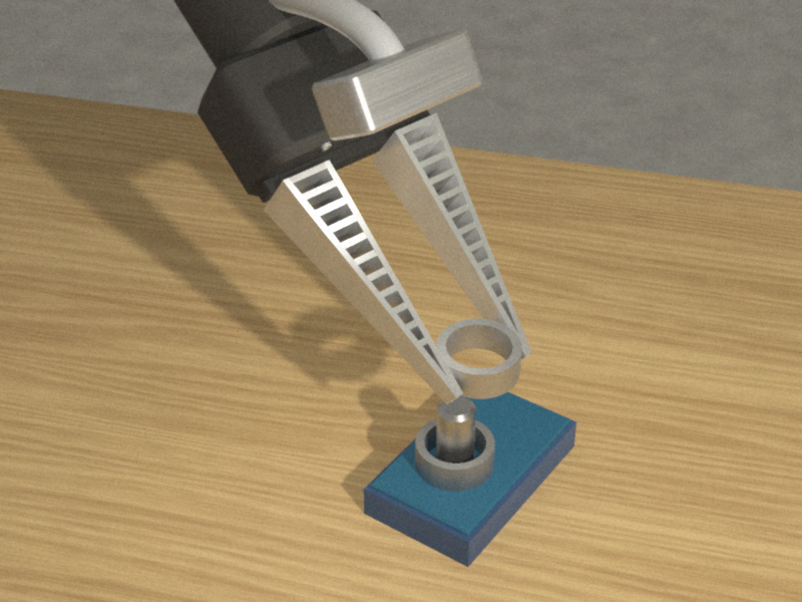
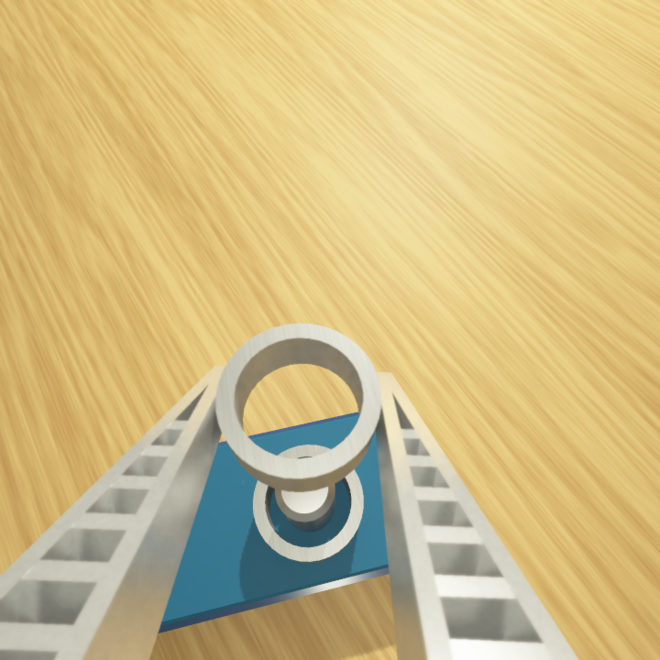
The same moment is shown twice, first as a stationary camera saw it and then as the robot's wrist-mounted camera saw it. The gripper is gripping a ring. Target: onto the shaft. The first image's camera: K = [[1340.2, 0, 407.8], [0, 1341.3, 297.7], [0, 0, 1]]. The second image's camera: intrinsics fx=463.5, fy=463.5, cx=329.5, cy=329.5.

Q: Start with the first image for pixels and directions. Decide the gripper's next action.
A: Swing the ring's rear end 3 degrees away from the viewer, pivoting on its bottom. Move the ring 9 mm to the left and 9 mm away from the viewer. Then slide it straight on.
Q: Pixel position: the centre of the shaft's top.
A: (456, 405)
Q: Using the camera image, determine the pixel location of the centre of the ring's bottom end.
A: (477, 370)
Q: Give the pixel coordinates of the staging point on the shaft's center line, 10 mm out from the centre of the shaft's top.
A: (457, 388)
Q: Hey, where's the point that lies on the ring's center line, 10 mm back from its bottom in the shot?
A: (478, 352)
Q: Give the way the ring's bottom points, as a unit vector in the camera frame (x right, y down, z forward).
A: [-0.01, 0.78, 0.63]
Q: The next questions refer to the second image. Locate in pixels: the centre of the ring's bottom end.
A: (301, 415)
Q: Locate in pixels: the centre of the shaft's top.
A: (304, 488)
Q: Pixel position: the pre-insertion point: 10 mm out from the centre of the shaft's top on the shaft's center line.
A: (302, 481)
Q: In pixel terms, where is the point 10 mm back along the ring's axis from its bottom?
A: (299, 400)
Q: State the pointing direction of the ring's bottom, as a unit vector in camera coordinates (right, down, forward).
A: [-0.02, 0.51, 0.86]
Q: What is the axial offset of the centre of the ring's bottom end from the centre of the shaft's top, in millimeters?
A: 28 mm
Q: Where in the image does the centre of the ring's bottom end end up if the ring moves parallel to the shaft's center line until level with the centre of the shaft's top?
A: (306, 445)
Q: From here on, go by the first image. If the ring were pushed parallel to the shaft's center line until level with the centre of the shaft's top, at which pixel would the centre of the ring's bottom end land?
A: (475, 419)
